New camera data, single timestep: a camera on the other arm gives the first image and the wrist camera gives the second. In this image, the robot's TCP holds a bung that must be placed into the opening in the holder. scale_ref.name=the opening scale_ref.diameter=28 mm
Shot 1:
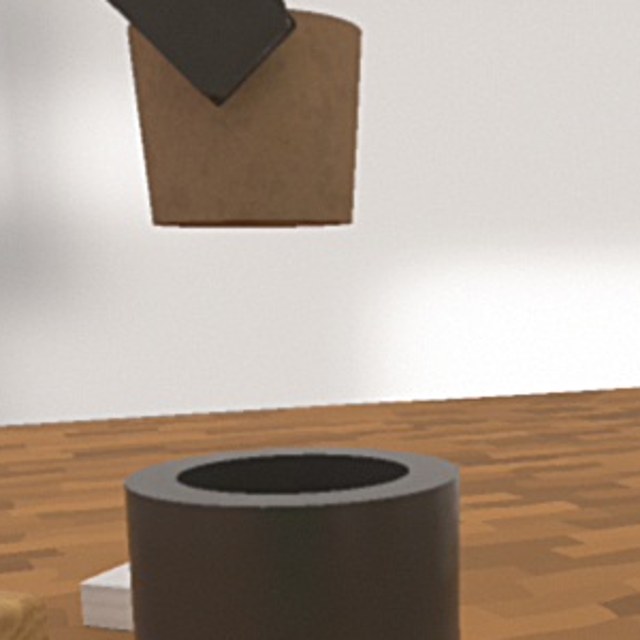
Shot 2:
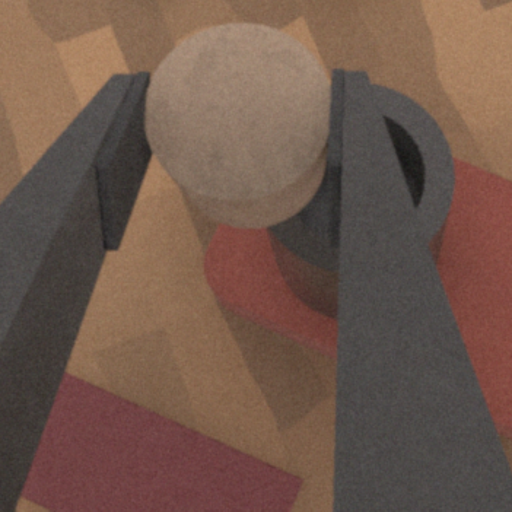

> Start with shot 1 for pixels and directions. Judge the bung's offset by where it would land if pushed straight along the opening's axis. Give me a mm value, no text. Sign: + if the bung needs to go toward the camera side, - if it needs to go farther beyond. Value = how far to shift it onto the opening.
18.1

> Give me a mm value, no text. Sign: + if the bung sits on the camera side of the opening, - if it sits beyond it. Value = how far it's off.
-18.1

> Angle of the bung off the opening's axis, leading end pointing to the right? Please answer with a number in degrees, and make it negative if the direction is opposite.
0

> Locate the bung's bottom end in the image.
(253, 224)

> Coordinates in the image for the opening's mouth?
(294, 472)

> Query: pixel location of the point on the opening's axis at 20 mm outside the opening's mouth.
(288, 303)

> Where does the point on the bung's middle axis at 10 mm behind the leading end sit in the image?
(250, 144)

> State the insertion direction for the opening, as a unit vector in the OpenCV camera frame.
[0.01, 0.98, 0.19]

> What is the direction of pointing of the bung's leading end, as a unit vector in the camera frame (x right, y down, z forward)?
[0.01, 0.98, 0.19]

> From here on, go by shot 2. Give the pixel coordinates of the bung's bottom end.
(252, 156)

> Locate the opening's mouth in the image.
(354, 175)

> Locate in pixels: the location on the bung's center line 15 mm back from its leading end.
(243, 127)

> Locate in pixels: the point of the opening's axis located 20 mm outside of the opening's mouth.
(353, 142)

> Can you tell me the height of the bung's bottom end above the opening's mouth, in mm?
29.8

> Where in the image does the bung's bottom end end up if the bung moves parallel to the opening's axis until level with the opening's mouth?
(265, 203)

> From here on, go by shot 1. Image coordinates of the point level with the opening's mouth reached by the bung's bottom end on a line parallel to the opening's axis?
(262, 450)
